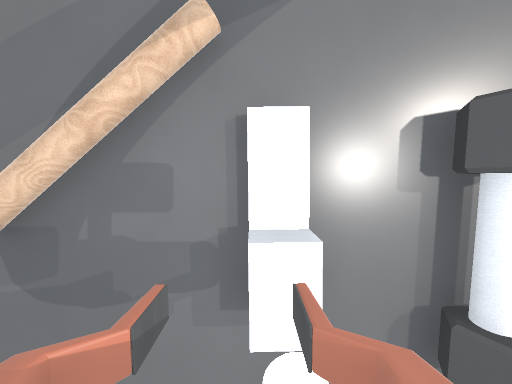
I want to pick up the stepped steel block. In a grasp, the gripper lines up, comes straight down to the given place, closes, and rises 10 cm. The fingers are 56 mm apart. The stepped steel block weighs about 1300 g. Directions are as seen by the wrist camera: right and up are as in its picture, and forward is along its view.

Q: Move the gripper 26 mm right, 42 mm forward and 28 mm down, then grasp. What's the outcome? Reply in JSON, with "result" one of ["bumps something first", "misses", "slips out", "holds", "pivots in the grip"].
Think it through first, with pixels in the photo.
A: Open fingertips: (235, 312) and (323, 311)
Their height above the table: 27 mm
Way in: clear.
The fingers overlap it by 19 mm from their tips.
Width at the pads: 40 mm
Once gripped, the pads press on it head-on.
Weight: about 1300 g
Center of mass: (279, 241), 44 mm horizontally from the middle of where it's gripped
That's more twist than the pads can resist.
Answer: {"result": "pivots in the grip"}

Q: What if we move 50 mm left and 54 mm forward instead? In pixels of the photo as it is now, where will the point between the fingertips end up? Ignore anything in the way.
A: (167, 263)

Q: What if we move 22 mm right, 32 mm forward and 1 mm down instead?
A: (274, 276)

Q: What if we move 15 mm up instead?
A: (230, 267)

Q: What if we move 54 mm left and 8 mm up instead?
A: (110, 284)

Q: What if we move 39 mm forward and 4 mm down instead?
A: (237, 276)

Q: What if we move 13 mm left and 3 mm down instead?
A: (203, 308)

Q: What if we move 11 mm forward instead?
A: (233, 290)
